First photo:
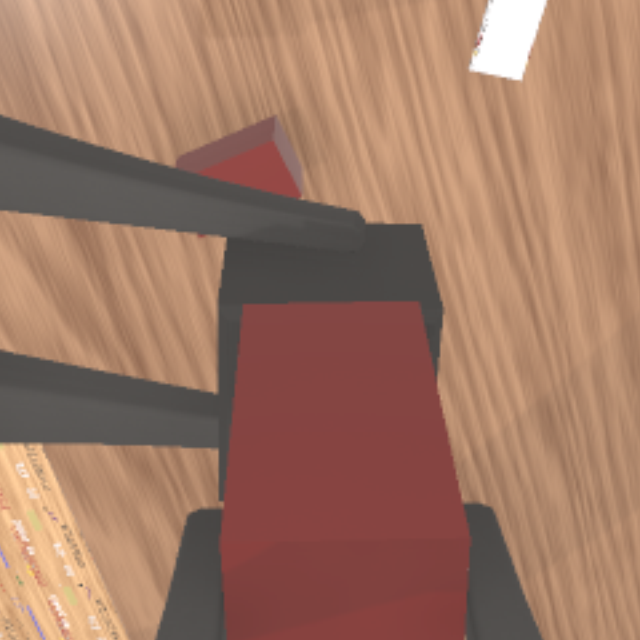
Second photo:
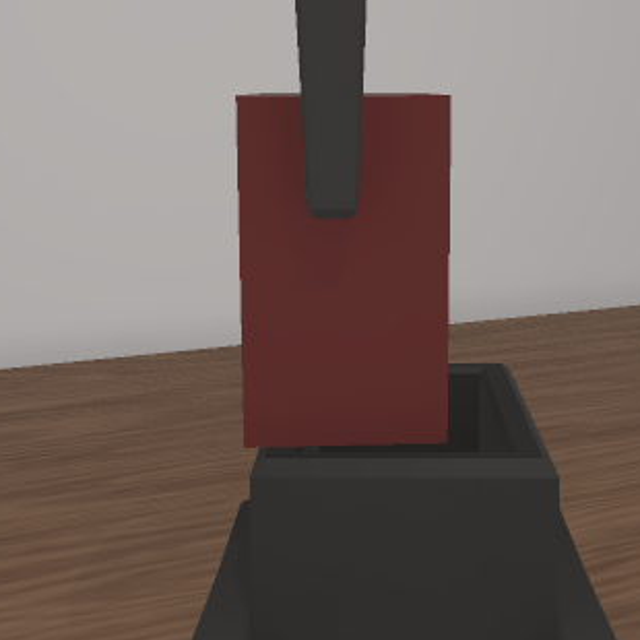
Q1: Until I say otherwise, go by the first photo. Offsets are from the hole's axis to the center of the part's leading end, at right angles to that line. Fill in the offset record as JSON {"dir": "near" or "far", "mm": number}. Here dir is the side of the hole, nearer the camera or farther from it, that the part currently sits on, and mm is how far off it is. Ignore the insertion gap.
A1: {"dir": "near", "mm": 9.4}
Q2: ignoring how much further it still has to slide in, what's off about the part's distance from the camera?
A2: it's too close
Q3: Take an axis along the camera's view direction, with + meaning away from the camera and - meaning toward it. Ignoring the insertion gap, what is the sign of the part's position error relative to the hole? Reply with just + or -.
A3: -
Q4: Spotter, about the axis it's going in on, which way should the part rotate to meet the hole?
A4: Clockwise
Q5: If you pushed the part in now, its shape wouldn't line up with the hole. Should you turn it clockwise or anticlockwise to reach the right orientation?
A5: Turn it clockwise.
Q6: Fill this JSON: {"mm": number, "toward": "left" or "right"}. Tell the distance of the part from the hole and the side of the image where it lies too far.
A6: {"mm": 1.3, "toward": "right"}
